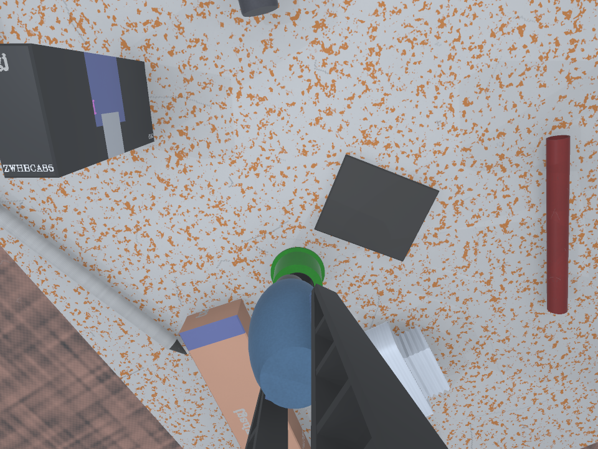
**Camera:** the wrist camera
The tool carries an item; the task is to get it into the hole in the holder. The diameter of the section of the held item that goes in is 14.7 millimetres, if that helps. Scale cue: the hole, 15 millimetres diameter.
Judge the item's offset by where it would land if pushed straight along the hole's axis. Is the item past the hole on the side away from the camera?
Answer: No
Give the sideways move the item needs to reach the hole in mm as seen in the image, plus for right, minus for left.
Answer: +4 mm
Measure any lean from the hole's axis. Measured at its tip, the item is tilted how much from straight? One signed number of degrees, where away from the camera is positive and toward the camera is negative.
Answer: +6°
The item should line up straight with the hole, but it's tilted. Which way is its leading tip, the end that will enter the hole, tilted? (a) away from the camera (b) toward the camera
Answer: a
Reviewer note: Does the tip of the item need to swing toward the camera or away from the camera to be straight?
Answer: The tip needs to swing 6° toward the camera.
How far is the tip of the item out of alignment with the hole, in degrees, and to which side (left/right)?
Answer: 3 degrees, left
